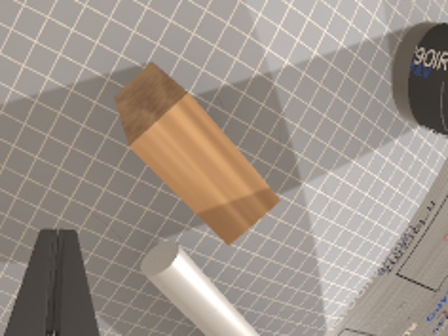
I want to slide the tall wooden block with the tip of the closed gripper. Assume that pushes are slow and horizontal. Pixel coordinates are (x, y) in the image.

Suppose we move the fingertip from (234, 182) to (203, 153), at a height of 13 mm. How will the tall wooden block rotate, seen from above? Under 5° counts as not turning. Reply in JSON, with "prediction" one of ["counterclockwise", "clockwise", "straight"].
{"prediction": "straight"}
